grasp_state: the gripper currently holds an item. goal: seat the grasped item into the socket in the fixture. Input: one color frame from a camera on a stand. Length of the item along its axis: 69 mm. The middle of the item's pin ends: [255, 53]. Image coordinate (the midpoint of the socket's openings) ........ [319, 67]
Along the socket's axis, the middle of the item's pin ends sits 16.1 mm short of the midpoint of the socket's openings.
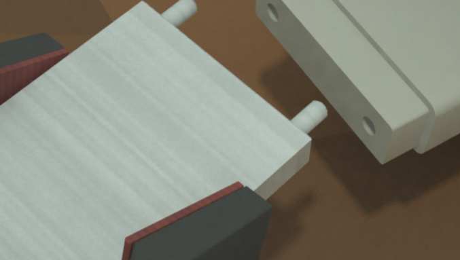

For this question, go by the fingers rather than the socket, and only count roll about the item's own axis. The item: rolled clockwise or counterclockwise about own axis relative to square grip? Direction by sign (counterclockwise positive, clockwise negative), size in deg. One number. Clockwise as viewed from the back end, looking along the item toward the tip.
-8

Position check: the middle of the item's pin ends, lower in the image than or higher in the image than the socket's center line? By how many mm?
higher, 8.4 mm

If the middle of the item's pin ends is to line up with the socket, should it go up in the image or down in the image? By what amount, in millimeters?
down, 8.4 mm

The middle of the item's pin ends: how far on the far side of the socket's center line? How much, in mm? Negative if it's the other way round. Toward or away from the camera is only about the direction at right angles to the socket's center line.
-8.9

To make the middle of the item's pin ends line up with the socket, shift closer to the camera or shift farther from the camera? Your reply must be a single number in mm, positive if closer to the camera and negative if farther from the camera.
-8.9

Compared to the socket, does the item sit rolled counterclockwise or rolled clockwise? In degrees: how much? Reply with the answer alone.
clockwise, 2°

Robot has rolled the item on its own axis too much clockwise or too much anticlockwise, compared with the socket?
clockwise

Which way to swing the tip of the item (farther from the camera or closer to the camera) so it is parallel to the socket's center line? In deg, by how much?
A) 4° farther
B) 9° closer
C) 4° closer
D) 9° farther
C

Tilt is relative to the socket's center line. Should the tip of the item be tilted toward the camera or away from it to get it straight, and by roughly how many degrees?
Toward the camera, 4°
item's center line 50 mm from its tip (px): [68, 206]
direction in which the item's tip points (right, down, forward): [0.68, -0.61, 0.39]
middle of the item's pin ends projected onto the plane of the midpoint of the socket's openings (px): [318, 24]
